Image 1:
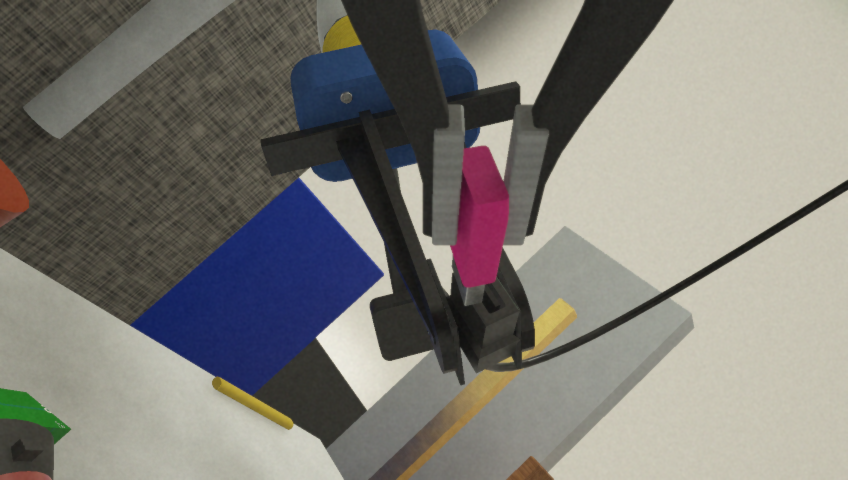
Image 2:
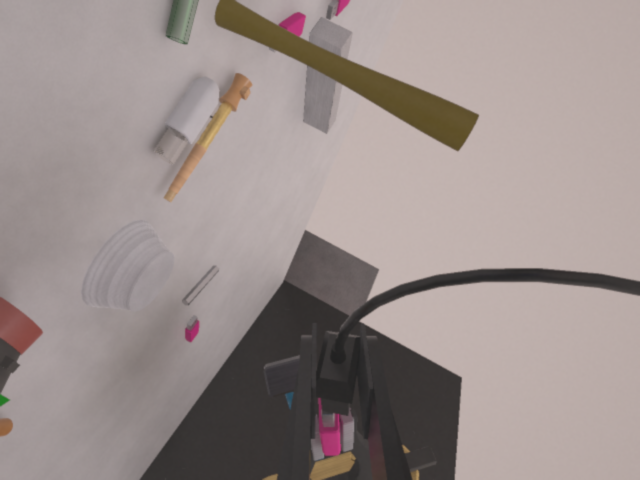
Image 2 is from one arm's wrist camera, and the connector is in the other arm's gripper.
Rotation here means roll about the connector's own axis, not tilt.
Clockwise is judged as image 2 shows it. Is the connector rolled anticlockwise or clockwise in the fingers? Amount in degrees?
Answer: 14° clockwise
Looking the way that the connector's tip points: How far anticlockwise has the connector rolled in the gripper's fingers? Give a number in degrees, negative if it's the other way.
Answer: 14
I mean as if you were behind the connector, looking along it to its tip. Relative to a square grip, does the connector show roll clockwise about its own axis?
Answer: no
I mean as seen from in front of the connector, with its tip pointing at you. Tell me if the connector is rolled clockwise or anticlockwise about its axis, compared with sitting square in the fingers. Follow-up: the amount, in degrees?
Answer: 14° clockwise
